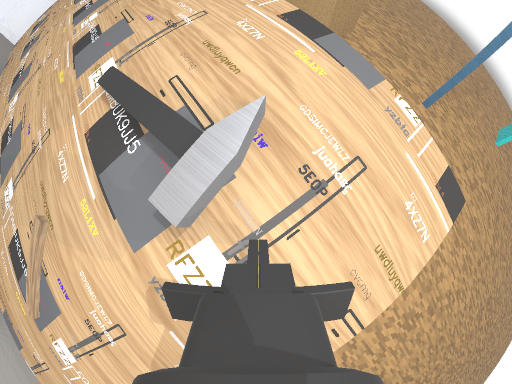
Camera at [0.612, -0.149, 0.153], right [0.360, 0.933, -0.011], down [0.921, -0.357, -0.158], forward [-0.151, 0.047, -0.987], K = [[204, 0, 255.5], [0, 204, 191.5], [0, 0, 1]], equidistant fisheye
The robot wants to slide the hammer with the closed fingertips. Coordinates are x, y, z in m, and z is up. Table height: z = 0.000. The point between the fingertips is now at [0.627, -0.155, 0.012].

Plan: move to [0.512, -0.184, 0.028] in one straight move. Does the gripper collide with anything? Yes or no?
Yes
